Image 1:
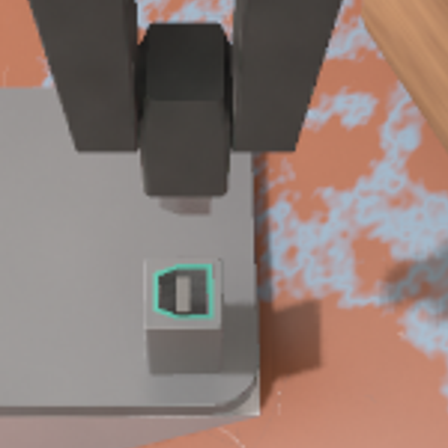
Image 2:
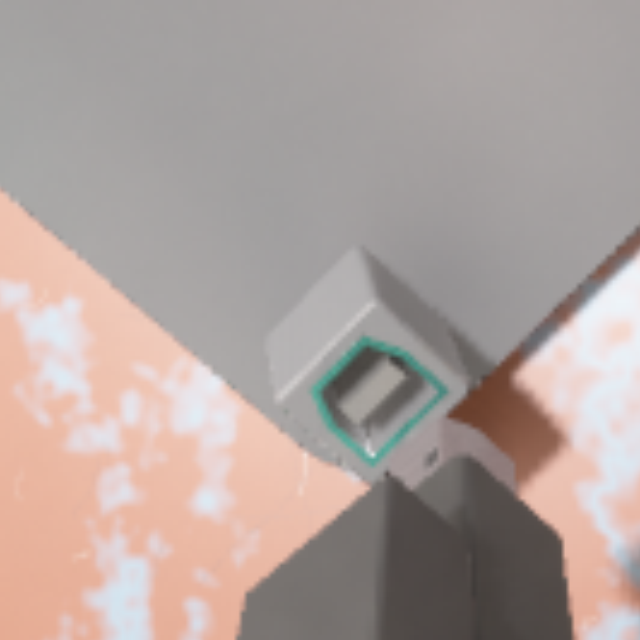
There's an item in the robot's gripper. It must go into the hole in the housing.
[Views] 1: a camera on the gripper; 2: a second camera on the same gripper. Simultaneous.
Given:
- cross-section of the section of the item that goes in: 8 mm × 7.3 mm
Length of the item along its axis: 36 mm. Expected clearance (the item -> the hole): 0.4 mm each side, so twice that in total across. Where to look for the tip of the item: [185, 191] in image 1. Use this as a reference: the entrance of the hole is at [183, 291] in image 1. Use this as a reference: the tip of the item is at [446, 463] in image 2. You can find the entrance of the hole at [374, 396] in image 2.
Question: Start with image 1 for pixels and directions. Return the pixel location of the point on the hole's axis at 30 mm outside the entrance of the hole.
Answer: [180, 184]
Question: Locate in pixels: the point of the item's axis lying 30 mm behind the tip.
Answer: [185, 87]
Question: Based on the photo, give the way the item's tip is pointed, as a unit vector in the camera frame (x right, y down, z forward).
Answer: [-0.02, 0.33, 0.94]
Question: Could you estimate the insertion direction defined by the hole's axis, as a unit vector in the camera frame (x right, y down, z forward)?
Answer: [-0.01, 0.48, 0.88]
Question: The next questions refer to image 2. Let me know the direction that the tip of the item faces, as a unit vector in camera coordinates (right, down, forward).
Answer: [0.00, -0.57, 0.82]
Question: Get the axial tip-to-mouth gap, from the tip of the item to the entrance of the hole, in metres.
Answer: 0.0219 m
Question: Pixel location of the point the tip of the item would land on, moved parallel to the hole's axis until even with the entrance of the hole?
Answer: [413, 366]
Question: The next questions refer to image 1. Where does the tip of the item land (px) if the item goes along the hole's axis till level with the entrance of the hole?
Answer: [186, 268]
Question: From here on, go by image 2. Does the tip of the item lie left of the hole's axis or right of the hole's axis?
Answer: right
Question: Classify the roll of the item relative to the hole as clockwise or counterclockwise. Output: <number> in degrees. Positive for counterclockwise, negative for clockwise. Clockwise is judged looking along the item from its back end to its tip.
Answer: 0
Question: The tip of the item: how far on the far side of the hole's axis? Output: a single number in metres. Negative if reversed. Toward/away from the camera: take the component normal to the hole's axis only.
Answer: -0.0017
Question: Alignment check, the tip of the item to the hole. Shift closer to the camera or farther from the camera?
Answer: farther
